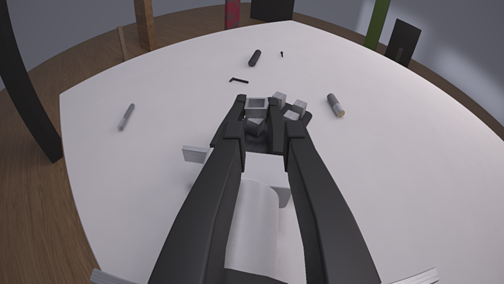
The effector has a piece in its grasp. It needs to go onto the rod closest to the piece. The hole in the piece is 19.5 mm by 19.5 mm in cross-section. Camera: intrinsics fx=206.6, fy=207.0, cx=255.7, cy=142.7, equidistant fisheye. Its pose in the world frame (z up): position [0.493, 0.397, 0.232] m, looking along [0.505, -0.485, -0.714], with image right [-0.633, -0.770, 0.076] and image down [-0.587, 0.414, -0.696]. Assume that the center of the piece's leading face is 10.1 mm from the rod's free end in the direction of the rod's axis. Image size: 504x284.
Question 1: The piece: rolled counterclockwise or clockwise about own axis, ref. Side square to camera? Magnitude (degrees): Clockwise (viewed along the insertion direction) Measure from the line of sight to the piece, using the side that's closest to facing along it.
Clockwise, 7°

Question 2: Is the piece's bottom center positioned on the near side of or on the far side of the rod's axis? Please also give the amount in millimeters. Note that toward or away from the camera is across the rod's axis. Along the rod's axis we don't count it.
Near side, 1 mm

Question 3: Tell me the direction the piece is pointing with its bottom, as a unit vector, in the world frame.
[-0.12, -0.06, -0.99]
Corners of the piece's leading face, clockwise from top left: [247, 106], [267, 106], [267, 118], [245, 118]
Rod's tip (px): [256, 118]

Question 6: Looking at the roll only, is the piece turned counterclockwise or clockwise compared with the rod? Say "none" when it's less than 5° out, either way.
Counterclockwise

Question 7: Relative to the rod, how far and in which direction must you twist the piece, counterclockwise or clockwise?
Twist it 26° clockwise.

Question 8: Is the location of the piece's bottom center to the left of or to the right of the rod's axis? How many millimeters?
0 mm
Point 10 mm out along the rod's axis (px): [257, 112]

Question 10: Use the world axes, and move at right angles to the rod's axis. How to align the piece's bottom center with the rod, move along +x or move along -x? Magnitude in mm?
+x, 1 mm

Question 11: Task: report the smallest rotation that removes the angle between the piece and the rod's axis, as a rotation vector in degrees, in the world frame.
[4, -7, 0]
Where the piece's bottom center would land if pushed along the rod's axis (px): [256, 118]
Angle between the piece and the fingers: 92°
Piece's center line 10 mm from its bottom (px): [256, 105]
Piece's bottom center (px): [256, 112]
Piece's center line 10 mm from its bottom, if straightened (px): [257, 105]
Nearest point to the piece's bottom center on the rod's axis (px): [257, 111]
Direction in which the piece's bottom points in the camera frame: [0.05, 0.74, 0.68]
